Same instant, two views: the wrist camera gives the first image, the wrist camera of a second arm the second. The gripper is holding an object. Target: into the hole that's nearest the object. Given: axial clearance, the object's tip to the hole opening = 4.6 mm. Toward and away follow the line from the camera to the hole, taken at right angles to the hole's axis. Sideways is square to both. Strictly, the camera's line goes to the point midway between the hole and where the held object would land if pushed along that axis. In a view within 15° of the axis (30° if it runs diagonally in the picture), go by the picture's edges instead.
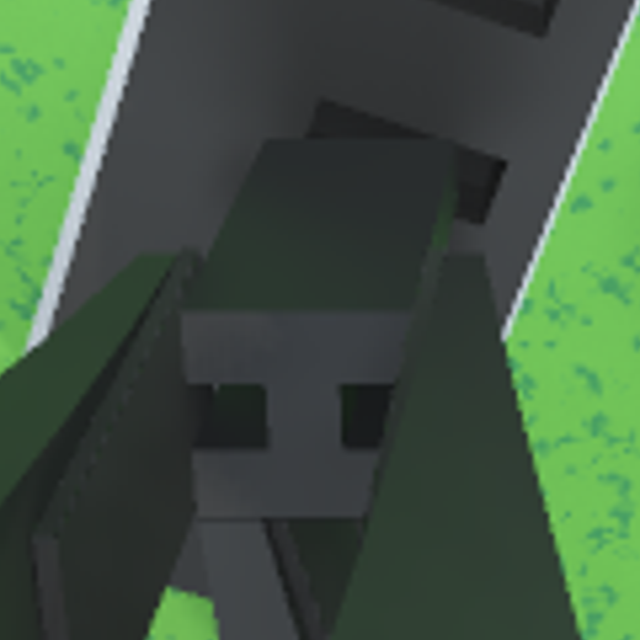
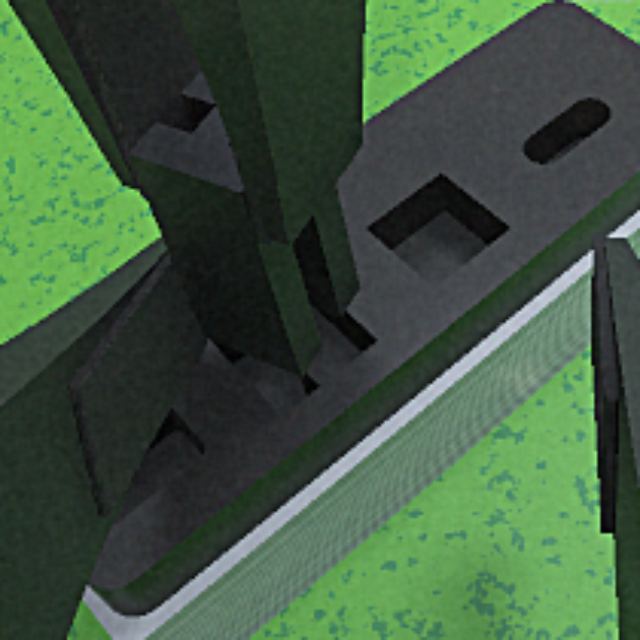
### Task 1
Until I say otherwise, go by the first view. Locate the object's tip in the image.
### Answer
(364, 226)
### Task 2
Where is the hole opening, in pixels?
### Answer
(383, 215)
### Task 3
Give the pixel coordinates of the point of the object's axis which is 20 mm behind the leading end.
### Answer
(333, 325)
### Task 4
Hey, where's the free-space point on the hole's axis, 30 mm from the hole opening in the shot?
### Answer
(357, 377)
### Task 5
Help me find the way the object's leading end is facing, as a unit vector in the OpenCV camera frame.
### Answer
[0.00, -0.36, 0.93]
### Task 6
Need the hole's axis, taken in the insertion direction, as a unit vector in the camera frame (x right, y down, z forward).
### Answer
[-0.05, -0.39, 0.92]
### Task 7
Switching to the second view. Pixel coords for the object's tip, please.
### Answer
(282, 312)
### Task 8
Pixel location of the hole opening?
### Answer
(292, 339)
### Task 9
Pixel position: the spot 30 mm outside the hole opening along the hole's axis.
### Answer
(249, 199)
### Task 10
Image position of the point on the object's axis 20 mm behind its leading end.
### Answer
(250, 214)
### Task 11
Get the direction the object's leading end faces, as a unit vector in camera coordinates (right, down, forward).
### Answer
[0.01, 0.66, 0.75]
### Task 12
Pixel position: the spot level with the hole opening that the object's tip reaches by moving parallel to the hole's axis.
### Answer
(288, 331)
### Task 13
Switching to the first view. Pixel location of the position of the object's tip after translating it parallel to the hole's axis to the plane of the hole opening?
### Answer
(368, 205)
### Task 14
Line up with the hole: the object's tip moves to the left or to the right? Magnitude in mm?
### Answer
1 mm right
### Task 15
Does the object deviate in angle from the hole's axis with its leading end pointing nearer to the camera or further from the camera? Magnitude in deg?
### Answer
1° further
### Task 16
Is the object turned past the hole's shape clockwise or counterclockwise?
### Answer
counterclockwise
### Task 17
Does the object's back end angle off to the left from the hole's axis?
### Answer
Yes
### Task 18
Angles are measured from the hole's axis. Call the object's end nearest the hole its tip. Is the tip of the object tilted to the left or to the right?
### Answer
The tip is tilted to the right.
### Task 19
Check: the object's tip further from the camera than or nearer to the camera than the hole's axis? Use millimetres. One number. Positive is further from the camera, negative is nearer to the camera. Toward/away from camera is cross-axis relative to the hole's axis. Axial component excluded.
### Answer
-1
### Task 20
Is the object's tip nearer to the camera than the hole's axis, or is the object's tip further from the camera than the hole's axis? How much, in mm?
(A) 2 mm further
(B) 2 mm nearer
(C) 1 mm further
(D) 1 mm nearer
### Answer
D
